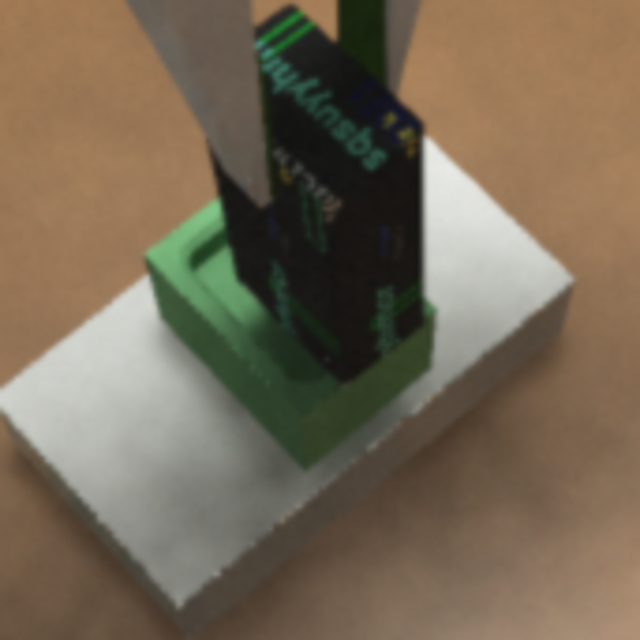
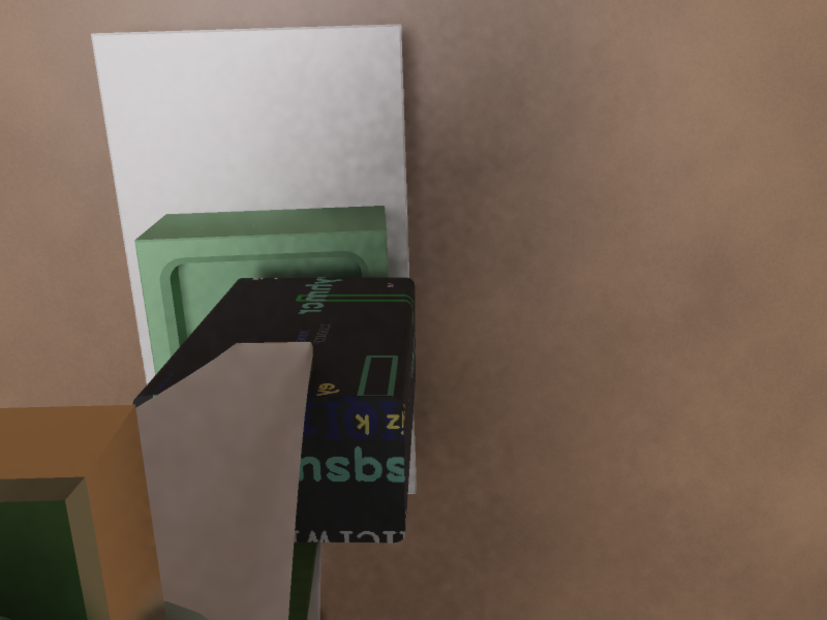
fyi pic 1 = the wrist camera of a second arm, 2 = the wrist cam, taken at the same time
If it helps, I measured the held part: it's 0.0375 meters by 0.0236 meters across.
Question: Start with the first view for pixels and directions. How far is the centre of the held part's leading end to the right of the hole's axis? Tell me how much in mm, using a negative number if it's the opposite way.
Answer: 9
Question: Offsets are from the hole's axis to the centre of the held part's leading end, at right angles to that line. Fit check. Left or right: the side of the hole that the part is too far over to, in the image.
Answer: Right
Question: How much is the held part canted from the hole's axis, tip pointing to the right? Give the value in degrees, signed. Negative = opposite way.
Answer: 2.4
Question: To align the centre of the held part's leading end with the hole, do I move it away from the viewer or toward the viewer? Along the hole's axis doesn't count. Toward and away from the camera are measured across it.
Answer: away
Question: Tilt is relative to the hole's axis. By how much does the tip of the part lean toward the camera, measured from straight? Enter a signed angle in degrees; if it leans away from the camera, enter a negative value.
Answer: 4.0°
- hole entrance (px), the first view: (289, 280)
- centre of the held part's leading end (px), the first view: (329, 298)
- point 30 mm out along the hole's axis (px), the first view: (281, 195)
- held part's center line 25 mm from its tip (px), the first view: (320, 221)
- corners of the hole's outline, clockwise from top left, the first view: (180, 255), (275, 181), (399, 305), (303, 383)
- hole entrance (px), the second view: (269, 322)
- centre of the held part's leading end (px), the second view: (327, 330)
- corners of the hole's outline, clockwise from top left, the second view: (165, 266), (360, 258), (366, 375), (182, 384)
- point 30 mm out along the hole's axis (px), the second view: (249, 378)
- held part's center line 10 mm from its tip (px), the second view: (320, 348)
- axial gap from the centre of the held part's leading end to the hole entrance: 8 mm
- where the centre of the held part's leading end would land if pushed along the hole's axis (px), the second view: (329, 317)
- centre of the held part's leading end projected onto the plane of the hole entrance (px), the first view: (330, 319)
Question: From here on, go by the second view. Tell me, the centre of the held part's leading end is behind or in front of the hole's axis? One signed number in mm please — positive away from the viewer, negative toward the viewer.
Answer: -5
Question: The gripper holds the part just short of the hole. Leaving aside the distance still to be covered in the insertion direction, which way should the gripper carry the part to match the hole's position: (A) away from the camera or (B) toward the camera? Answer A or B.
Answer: A
